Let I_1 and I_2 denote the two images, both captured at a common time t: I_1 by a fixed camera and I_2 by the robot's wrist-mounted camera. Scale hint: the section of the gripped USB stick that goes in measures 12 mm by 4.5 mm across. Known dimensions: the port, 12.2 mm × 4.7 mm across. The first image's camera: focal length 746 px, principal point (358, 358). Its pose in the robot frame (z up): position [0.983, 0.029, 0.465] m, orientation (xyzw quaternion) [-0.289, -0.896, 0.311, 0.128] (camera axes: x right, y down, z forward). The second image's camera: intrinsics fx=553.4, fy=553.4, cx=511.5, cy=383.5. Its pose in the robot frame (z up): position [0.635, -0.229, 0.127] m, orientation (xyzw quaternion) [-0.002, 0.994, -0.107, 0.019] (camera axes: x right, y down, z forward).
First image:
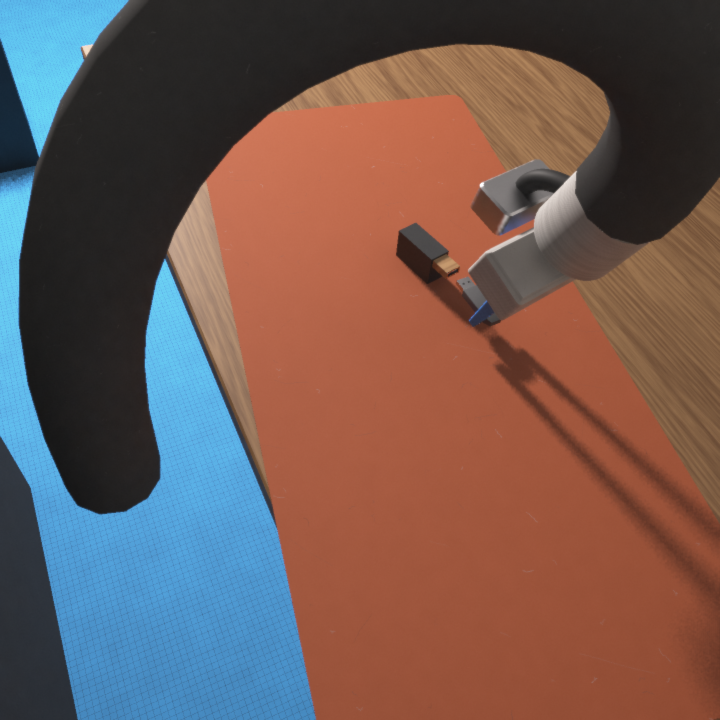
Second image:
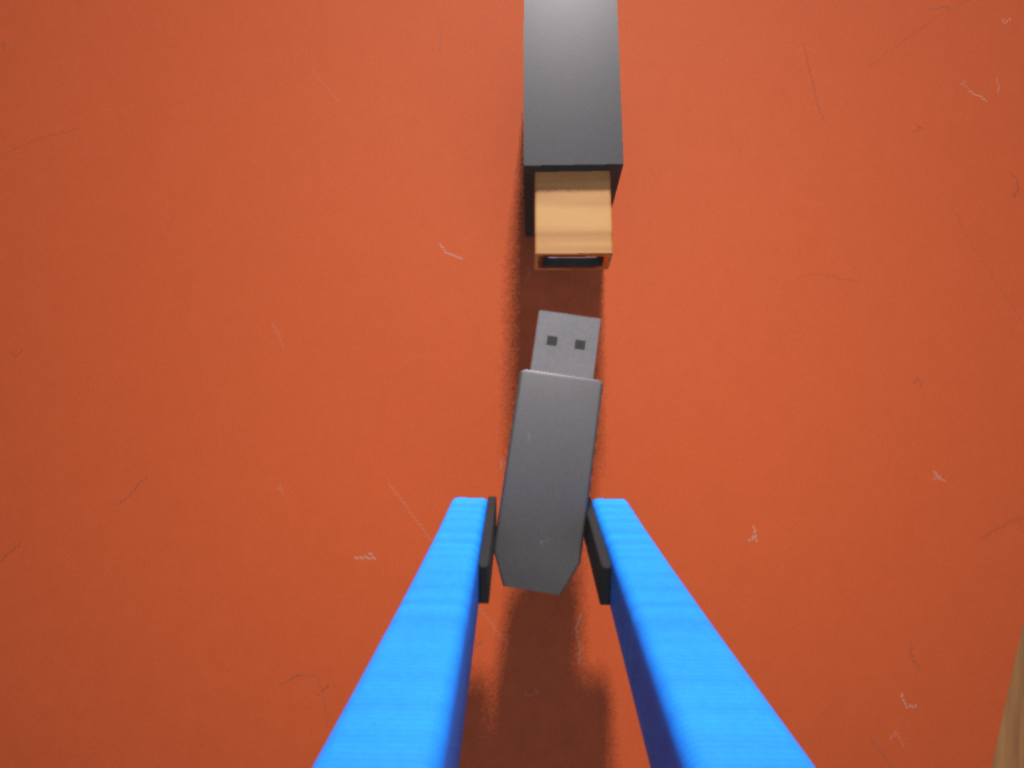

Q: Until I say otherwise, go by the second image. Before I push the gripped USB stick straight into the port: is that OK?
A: Not yet. Swing the gripped USB stick's tail end 8° to the right and 3° nearer to the camera, pivoting on its tip. Move the gripped USB stick 0.0009 m to the right and 0.0017 m further from the camera. Then guide it straight in.
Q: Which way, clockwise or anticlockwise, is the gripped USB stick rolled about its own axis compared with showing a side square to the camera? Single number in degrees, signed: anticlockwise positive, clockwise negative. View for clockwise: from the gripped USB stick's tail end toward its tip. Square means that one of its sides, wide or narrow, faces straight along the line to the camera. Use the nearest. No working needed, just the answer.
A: -3
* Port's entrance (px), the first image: (452, 272)
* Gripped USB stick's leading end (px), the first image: (461, 280)
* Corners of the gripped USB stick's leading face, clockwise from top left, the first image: (456, 280), (468, 276), (467, 279), (455, 283)
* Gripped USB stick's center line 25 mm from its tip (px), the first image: (478, 300)
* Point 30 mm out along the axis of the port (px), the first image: (476, 293)
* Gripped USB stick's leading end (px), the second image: (569, 316)
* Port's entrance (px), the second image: (572, 261)
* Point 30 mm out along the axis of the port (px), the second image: (575, 409)
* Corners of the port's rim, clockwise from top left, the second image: (542, 256), (604, 256), (601, 266), (541, 267)
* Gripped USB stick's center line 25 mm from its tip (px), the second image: (551, 445)
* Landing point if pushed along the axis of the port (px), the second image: (568, 258)
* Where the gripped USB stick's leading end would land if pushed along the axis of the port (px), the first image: (452, 271)
